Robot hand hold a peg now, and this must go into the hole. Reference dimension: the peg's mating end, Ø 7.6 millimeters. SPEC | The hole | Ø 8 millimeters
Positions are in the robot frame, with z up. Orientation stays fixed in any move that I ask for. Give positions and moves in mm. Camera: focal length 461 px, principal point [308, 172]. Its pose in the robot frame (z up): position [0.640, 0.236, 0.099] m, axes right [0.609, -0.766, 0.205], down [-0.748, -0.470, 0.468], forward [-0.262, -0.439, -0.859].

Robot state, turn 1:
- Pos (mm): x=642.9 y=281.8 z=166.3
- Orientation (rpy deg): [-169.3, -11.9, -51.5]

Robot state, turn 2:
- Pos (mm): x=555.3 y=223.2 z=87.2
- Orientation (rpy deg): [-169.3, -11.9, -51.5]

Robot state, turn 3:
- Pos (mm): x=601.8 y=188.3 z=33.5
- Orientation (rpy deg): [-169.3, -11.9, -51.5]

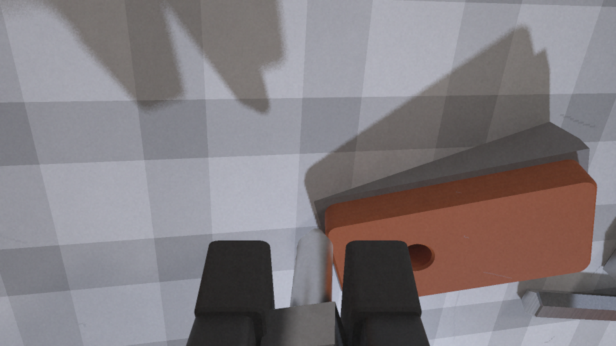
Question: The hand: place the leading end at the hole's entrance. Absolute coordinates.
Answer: x=607.2 y=158.0 z=29.2
